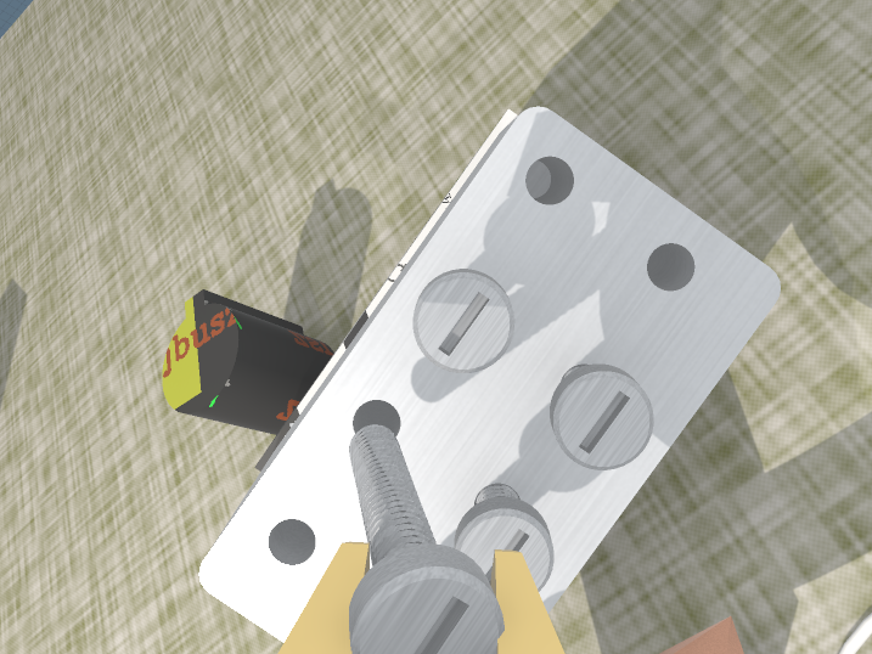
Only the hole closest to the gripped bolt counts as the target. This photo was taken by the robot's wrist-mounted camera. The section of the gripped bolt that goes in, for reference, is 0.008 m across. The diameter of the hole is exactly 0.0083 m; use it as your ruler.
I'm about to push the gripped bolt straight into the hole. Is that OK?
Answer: Not yet. Tilt the gripped bolt's rear end 11° left, pivoting on its tip. Shift the gripped bolt 0.7 mm left. Then push it straight in.
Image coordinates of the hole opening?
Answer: x=376, y=423
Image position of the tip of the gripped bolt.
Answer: x=373, y=447
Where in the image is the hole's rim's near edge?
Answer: x=383, y=400
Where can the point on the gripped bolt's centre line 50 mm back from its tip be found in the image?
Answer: x=423, y=620
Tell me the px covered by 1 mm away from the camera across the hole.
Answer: 5.7
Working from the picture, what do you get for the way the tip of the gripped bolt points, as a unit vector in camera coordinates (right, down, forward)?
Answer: [-0.21, -0.09, 0.97]
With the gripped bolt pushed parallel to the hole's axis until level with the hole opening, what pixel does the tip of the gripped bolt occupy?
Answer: x=380, y=426
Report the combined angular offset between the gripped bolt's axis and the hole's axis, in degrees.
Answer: 11°
